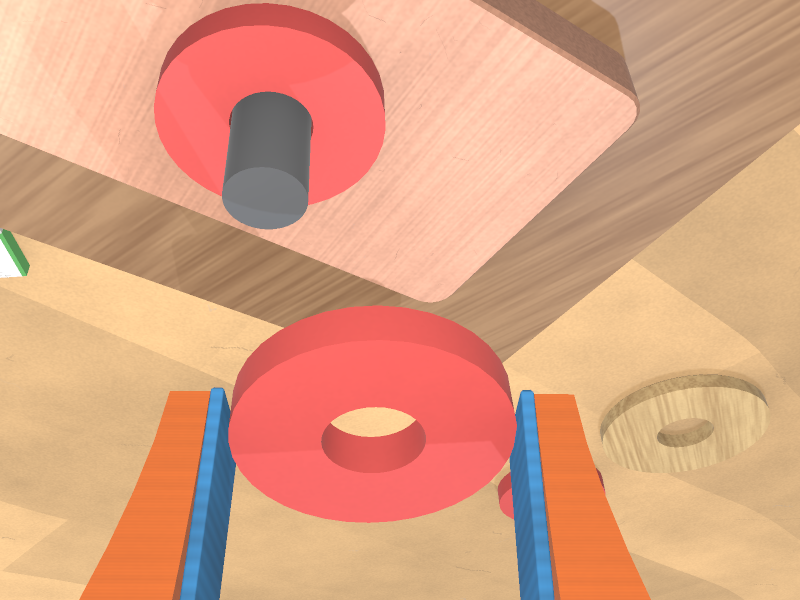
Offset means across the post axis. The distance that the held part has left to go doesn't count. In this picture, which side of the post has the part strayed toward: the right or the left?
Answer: It has strayed toward the right.

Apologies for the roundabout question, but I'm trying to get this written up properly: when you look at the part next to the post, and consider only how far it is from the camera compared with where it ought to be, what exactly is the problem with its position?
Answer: It's too far from the camera

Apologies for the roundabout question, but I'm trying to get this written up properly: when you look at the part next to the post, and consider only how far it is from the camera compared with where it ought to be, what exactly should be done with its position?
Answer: Move it closer to the camera

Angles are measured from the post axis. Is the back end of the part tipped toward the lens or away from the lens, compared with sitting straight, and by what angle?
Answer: Toward the lens, 8°

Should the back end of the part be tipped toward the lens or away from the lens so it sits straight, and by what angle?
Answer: Away from the lens, 8°

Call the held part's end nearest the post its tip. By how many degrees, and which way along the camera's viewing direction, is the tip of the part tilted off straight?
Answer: 8° away from the camera
